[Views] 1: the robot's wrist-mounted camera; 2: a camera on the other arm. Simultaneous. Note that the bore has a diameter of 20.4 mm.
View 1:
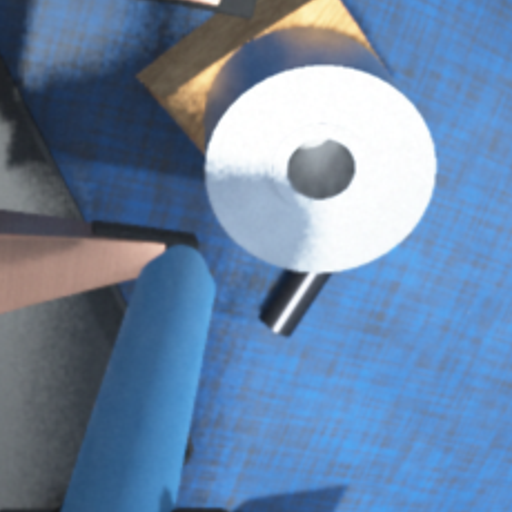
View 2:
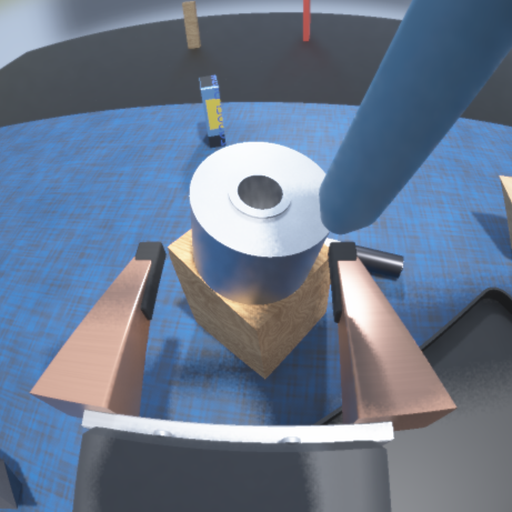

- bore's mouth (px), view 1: (321, 169)
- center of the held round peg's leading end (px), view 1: (182, 264)
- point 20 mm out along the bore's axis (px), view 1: (331, 198)
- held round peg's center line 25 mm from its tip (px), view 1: (168, 317)
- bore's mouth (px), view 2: (260, 191)
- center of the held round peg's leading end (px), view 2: (337, 218)
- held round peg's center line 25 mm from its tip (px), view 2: (367, 173)
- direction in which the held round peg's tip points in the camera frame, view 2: [-0.19, 0.42, 0.89]
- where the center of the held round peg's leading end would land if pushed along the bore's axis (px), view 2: (313, 266)
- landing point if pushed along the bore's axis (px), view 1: (183, 211)
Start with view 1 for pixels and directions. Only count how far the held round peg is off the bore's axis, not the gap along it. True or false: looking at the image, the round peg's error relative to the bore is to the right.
False
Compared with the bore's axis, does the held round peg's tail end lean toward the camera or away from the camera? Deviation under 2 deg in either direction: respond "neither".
neither
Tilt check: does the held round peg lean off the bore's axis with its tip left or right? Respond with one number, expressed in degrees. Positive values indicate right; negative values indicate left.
7
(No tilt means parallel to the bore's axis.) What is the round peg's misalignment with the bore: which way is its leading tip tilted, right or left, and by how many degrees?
Right, 7 degrees
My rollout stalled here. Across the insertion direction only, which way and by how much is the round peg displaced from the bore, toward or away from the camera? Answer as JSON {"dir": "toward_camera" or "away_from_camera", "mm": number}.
{"dir": "away_from_camera", "mm": 8.0}
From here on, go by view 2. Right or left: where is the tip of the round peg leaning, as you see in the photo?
left
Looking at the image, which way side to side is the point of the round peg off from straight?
Left
